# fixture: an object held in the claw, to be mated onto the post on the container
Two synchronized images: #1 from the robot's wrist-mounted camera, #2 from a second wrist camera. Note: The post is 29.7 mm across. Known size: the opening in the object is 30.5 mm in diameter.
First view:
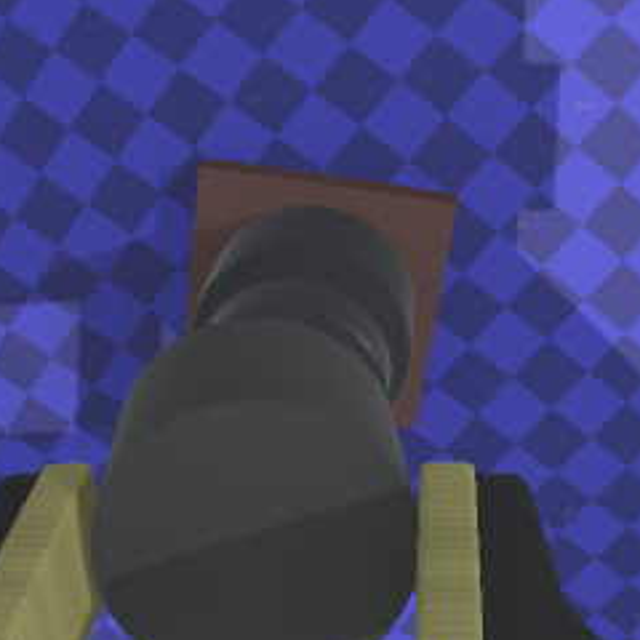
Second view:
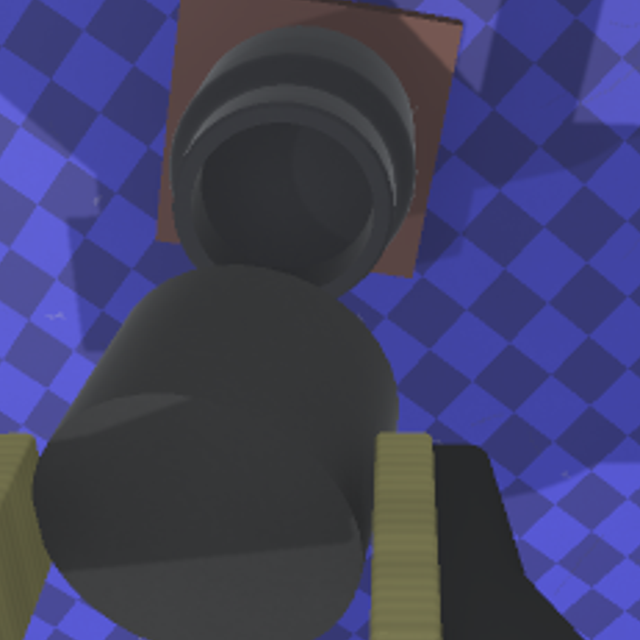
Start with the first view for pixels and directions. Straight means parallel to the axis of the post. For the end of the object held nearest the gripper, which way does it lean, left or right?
right
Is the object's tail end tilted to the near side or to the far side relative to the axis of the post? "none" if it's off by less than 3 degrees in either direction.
Near side
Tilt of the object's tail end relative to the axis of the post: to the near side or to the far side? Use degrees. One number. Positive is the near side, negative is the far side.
7.1
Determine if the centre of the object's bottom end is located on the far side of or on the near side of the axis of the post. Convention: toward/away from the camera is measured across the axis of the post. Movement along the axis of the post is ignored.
Near side
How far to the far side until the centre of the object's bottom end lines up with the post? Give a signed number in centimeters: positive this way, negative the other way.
1.0
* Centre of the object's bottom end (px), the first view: (256, 449)
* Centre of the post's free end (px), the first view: (287, 396)
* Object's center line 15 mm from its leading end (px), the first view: (256, 509)
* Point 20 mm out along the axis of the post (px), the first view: (269, 466)
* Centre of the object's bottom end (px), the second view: (252, 395)
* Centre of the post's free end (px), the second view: (281, 210)
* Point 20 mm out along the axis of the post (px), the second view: (266, 269)
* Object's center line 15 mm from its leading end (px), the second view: (217, 478)
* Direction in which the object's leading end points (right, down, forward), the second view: [0.15, -0.62, 0.77]
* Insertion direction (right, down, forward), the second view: [0.00, -0.56, 0.83]
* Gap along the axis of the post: 3.2 cm
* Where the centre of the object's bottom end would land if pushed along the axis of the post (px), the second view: (278, 279)
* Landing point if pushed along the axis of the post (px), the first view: (288, 335)
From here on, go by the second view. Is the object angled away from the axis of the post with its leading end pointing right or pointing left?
Right
